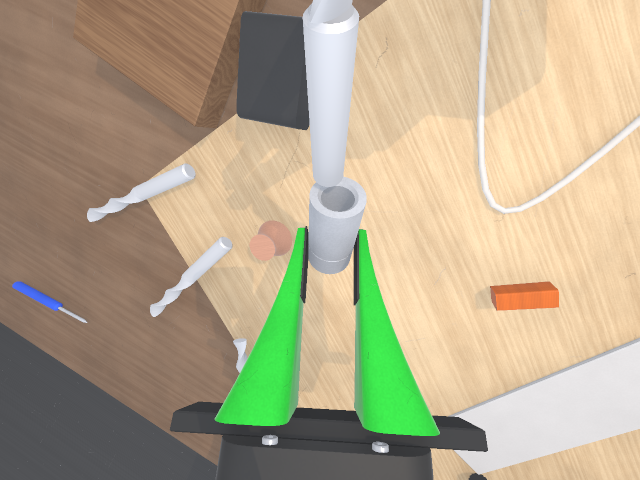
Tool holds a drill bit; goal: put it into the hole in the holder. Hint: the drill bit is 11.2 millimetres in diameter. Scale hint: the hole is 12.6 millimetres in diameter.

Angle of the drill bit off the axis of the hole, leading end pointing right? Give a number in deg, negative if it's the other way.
+3
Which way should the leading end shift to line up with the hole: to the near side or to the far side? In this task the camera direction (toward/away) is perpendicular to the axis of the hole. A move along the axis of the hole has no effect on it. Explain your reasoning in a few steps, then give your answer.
Leading end at [328, 176], hole at [338, 195]
Gap along the axis ≈ 3.0 mm
Pushed straight in, it lands at [327, 182]
Its miss has a component of 12.5 px to the far side
Scale that way ≈ 1.94 px/mm
Offset = 12.5 / 1.94 = 6.4 mm
Answer: Near side
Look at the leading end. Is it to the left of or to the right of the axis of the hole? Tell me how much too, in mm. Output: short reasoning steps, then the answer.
Leading end at [328, 176], hole at [338, 195]
Gap along the axis ≈ 3.0 mm
Pushed straight in, it lands at [327, 182]
Its miss has a component of 12.3 px left
Scale that way ≈ 2.69 px/mm
Offset = 12.3 / 2.69 = 4.6 mm
Answer: Left, 4.6 mm
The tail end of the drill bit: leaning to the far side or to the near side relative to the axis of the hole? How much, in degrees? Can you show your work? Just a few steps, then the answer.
If it were straight, the drill bit would be seen about 47° from end-on
It's seen about 37° from end-on
Its tail end leans 47 - 37 = 10° to the near side, so its leading end points to the far side
Answer: Near side, 10°
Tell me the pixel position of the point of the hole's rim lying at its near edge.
[336, 209]
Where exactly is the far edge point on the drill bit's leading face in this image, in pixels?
[329, 166]
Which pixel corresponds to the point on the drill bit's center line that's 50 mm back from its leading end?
[330, 22]
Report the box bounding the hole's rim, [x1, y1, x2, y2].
[321, 183, 355, 209]
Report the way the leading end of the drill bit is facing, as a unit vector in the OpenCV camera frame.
[0.02, 0.40, 0.92]
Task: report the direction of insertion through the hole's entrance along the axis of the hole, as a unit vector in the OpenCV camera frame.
[-0.05, 0.56, 0.83]
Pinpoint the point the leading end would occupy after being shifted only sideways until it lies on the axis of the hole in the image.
[339, 190]
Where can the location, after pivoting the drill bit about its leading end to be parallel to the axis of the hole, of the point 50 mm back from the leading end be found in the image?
[345, 2]
